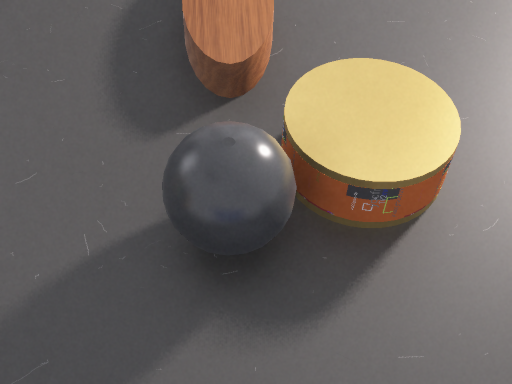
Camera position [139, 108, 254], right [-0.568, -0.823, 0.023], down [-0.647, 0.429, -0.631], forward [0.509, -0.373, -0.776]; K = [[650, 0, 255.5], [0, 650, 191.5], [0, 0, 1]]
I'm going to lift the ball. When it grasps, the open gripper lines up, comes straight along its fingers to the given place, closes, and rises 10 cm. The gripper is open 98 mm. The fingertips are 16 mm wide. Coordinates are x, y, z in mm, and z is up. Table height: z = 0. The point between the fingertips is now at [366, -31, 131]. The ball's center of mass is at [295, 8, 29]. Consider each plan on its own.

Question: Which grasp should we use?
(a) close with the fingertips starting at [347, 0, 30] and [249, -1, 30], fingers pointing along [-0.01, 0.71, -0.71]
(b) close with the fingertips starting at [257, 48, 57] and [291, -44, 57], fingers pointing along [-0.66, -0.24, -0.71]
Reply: (a)

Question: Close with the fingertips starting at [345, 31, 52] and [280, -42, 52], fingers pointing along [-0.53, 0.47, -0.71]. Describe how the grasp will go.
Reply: The fingers miss it, and close on air.

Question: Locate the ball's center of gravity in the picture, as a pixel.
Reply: [229, 188]

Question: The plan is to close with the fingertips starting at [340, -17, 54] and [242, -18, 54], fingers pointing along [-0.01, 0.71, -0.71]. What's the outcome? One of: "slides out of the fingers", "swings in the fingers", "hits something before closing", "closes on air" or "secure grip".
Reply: closes on air

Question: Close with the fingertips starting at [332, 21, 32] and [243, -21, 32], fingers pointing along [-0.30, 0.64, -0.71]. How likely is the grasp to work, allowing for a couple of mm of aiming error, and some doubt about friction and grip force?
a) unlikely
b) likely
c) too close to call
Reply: b

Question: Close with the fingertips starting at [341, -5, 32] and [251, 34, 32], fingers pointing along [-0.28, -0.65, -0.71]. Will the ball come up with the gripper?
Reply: Yes

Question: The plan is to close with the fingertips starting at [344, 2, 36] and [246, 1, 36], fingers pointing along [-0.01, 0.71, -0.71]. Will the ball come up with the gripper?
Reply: Yes.

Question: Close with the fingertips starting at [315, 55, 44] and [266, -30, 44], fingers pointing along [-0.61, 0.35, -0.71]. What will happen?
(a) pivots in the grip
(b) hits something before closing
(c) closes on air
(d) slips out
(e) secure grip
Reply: e
